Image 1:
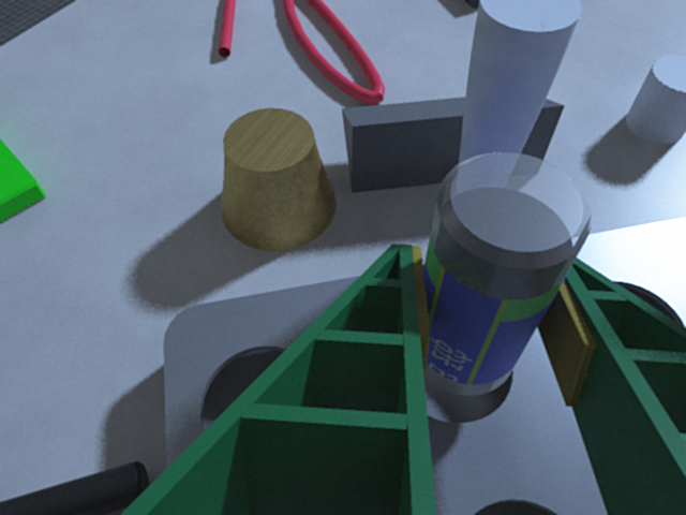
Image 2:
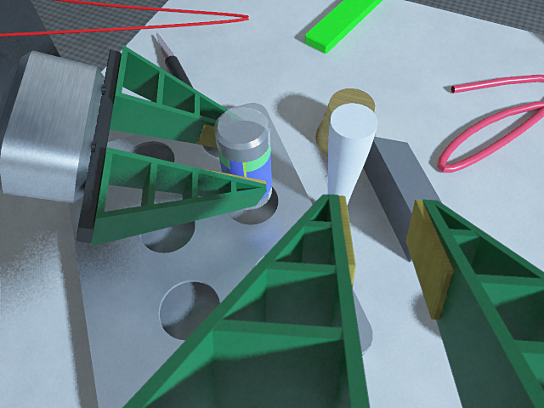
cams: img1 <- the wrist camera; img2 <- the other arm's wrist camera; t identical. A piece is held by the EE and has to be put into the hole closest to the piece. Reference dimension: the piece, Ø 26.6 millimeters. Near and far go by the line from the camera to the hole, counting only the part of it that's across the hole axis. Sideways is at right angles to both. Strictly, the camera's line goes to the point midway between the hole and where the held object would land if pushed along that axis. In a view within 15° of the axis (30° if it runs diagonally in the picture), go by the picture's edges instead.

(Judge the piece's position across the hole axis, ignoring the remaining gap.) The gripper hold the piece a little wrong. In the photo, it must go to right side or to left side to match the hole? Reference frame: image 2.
Right side
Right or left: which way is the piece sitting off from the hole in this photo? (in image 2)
left
